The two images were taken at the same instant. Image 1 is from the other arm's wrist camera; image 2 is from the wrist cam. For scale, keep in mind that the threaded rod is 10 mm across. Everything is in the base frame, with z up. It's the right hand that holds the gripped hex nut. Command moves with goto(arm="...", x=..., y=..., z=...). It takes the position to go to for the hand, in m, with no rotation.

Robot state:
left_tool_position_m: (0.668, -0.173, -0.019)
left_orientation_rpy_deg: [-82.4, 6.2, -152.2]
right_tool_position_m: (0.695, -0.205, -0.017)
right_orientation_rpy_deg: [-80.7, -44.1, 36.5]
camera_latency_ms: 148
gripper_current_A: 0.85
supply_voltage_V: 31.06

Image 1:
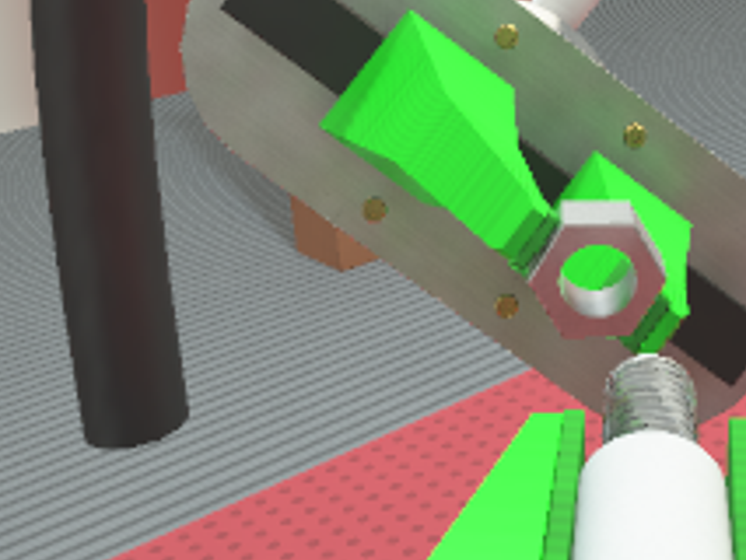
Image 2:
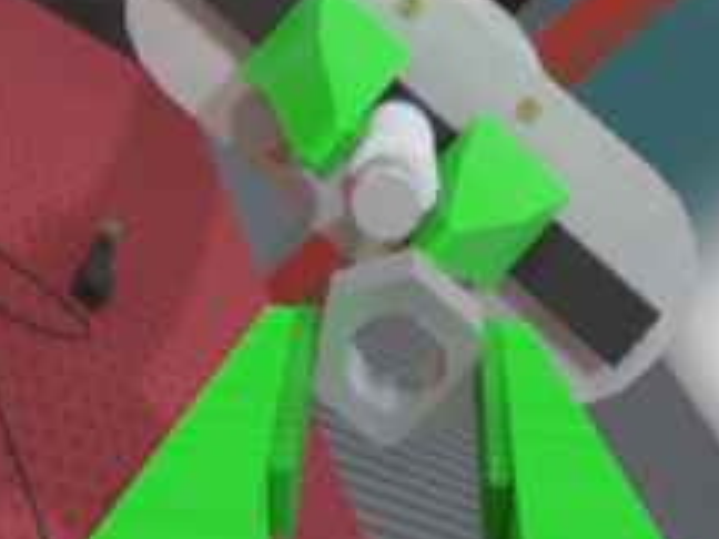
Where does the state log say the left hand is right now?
(0.668, -0.173, -0.019)

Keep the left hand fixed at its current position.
goto(arm="left", x=0.668, y=-0.173, z=-0.019)
